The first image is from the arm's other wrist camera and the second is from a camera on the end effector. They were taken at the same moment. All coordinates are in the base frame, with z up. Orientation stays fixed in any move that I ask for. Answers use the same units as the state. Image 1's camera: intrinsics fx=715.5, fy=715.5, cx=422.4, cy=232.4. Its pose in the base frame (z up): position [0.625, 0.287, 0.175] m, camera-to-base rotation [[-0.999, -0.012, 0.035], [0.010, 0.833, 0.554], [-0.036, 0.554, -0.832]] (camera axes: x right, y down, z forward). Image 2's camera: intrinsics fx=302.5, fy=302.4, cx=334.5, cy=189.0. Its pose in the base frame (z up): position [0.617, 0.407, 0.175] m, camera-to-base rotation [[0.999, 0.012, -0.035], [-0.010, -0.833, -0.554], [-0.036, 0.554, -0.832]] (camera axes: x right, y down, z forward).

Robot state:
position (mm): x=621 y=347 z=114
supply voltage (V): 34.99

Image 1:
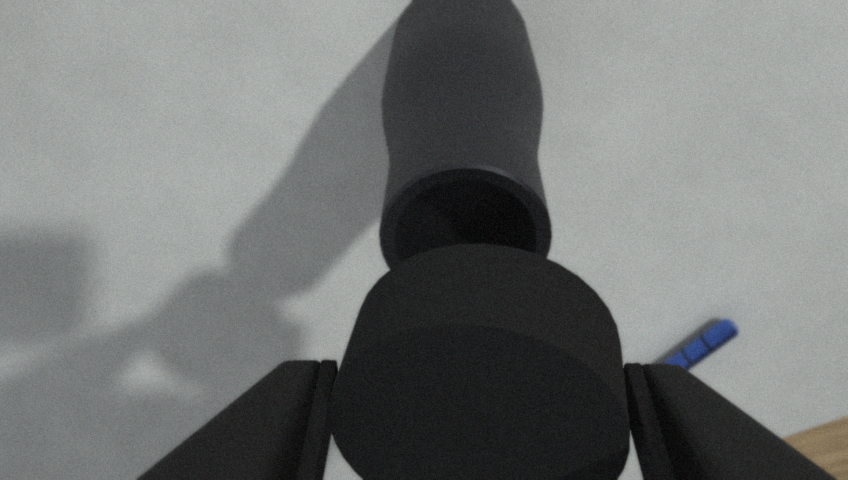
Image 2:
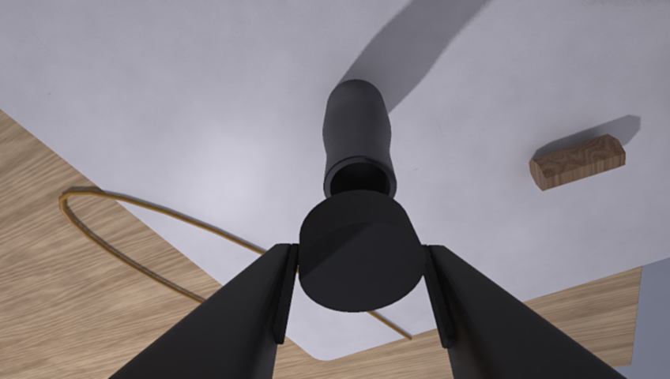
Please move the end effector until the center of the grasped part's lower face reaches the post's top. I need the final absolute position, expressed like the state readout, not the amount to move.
x=623 y=347 z=90
